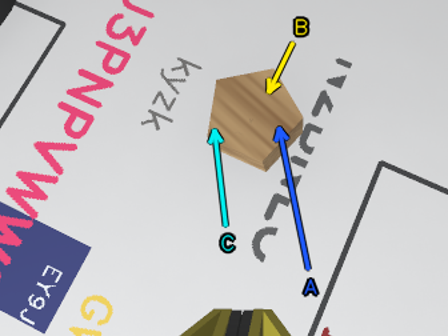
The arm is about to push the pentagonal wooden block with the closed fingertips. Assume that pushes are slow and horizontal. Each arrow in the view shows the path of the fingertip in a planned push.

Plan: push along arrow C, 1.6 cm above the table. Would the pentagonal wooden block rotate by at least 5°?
Yes
